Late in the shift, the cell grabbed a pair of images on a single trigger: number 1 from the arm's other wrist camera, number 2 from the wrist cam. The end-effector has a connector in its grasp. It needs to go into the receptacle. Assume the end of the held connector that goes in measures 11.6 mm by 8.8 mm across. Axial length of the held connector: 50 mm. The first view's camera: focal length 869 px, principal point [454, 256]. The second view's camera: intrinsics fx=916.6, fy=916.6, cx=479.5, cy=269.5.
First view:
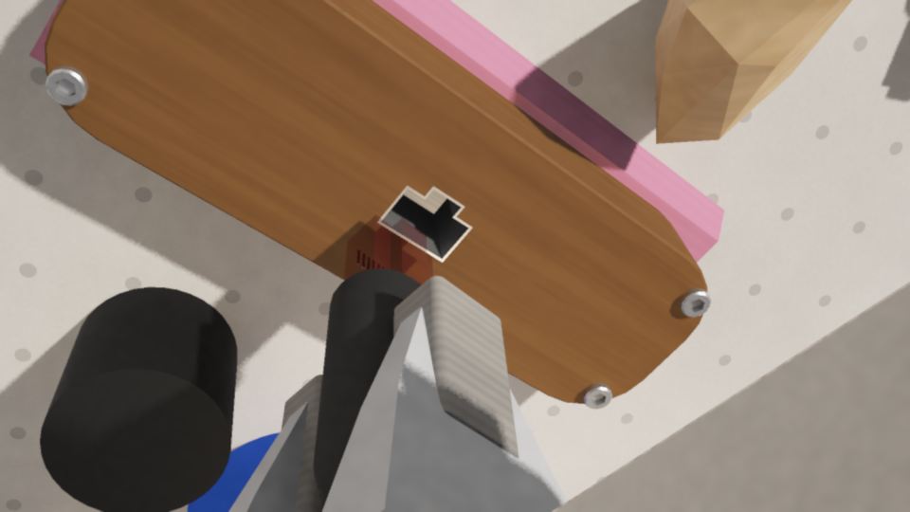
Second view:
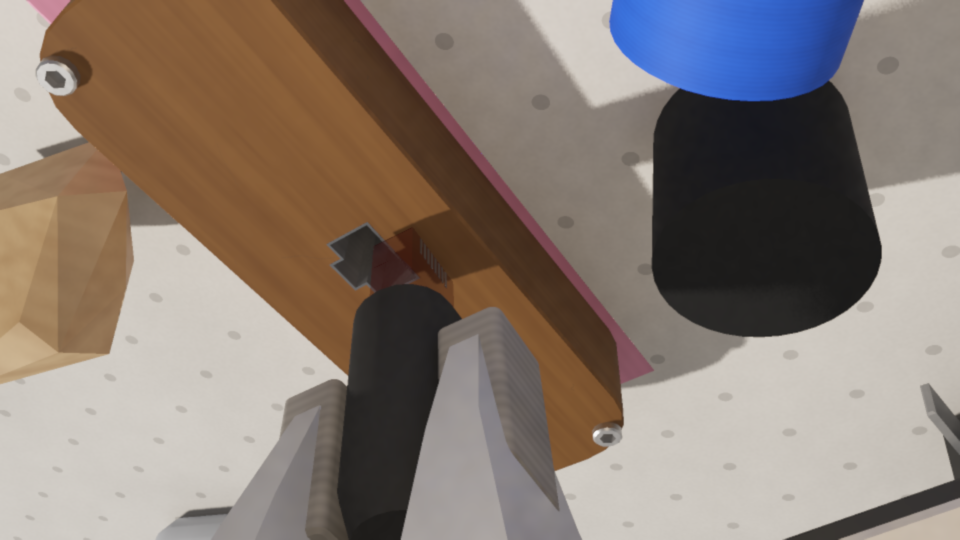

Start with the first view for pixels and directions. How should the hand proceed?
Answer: Tilt the connector's back end 4° to the right and 5° nearer to the camera, pivoting on its tip. Turn it 5° anticlockwise, as seen from its back end. Shift the connector 5.8 mm to the right and 2.5 mm nearer to the camera. Then push it straight in.

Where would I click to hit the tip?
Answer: [390, 247]

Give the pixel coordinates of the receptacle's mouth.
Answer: [425, 224]

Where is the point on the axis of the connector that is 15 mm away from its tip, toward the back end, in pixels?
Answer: [389, 310]

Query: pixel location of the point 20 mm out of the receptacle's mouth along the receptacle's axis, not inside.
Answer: [436, 297]

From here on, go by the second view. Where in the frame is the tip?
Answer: [414, 263]

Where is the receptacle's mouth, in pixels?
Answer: [373, 261]

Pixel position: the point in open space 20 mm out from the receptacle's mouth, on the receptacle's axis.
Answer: [355, 359]

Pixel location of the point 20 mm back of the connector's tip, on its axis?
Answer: [412, 355]

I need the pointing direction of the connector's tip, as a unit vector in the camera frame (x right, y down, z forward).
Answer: [-0.05, -0.60, 0.80]

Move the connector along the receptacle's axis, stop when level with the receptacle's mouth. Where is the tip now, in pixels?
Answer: [414, 256]

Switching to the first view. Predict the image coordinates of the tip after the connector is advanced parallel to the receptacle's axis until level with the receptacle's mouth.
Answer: [389, 242]

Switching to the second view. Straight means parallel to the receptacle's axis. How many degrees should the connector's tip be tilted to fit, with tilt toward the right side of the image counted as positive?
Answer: 4°

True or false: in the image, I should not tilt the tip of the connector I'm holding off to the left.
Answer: True

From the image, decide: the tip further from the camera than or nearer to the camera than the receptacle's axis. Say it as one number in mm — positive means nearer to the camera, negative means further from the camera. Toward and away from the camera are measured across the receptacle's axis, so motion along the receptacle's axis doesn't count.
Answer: 2.2
